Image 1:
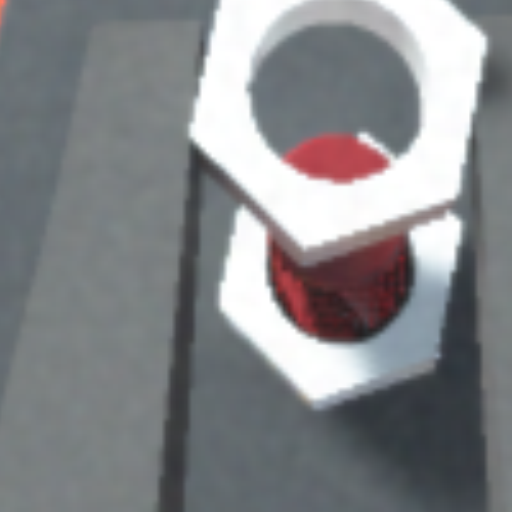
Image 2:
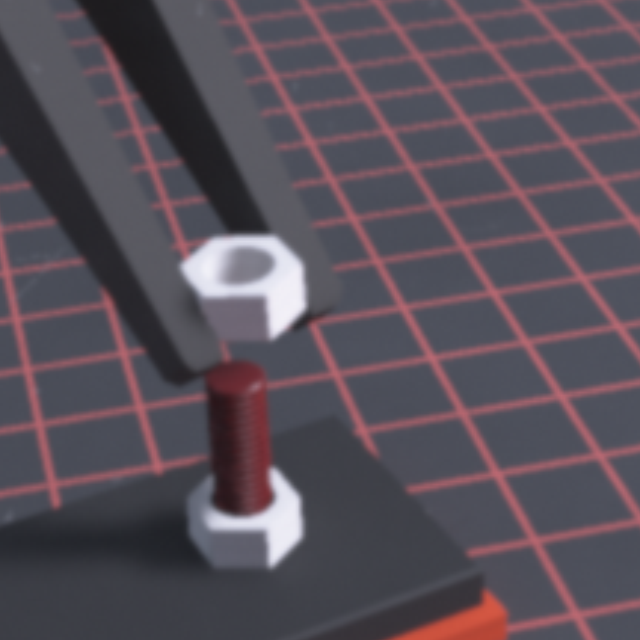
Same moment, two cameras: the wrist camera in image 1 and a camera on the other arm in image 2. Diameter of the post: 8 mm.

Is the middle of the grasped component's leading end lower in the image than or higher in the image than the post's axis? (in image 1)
higher
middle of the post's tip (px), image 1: (336, 210)
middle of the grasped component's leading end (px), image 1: (334, 113)
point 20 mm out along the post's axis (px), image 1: (331, 141)
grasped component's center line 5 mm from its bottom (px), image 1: (337, 93)
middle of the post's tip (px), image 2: (234, 375)
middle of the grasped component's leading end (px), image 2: (244, 312)
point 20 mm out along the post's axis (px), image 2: (225, 238)
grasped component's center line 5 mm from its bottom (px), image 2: (240, 278)
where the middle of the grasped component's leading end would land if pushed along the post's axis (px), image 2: (249, 385)
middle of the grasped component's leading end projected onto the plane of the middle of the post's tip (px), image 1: (336, 151)
